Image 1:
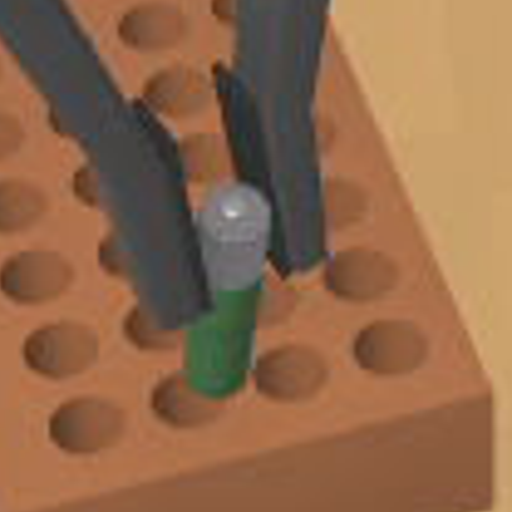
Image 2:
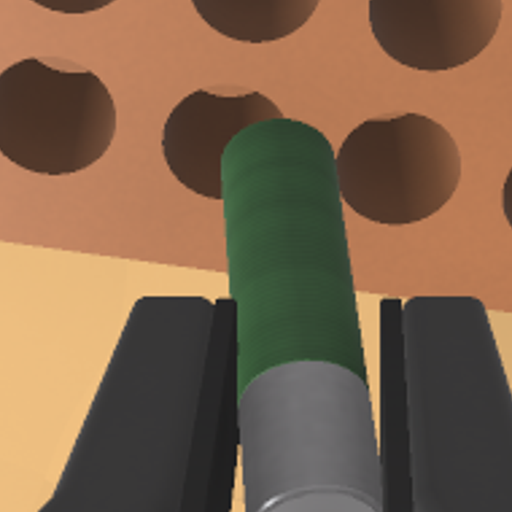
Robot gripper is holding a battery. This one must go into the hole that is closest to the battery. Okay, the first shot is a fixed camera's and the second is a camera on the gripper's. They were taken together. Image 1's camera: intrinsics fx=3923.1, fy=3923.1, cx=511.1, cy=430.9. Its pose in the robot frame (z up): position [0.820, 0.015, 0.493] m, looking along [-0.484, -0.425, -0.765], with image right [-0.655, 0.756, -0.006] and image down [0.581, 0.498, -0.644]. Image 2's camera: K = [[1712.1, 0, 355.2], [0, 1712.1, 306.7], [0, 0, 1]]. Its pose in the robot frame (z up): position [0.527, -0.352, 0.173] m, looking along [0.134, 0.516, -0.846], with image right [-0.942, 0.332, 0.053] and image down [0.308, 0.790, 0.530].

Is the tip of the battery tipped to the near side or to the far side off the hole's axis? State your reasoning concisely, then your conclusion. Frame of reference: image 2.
If it were straight, the battery would be seen about 27° from end-on
It's seen about 39° from end-on
Its back end leans 39 - 27 = 12° to the far side, so its tip points to the near side
Final answer: Near side
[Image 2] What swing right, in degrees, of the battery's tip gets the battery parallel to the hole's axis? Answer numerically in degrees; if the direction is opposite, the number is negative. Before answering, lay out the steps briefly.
Tip at (277, 161)
30 mm back along its center line: (303, 397)
If it were straight, that would be at (283, 340)
The difference has a component of 20.9 px right
At about 12.81 px/mm, that's 20.9 / 12.81 = 1.6 mm
Its back end leans asin(1.6 / 30) = 3° that way, so its tip points left
Final answer: 3
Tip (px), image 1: (214, 371)
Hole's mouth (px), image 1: (189, 398)
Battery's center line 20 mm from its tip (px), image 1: (224, 300)
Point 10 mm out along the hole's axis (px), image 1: (185, 356)
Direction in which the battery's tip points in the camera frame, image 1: [-0.13, 0.52, 0.84]
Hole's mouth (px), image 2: (226, 143)
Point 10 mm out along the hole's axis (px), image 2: (225, 194)
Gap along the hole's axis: 3.9 mm
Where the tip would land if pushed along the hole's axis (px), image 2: (277, 142)
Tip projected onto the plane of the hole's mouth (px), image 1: (216, 387)
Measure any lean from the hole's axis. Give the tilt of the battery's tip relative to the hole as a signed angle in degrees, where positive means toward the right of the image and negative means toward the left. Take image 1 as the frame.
-7°
